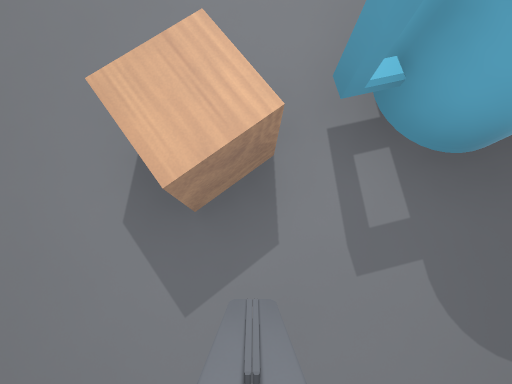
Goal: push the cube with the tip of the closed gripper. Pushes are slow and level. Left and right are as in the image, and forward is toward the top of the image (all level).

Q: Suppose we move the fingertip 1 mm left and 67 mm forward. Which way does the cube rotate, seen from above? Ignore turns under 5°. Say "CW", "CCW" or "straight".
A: CCW
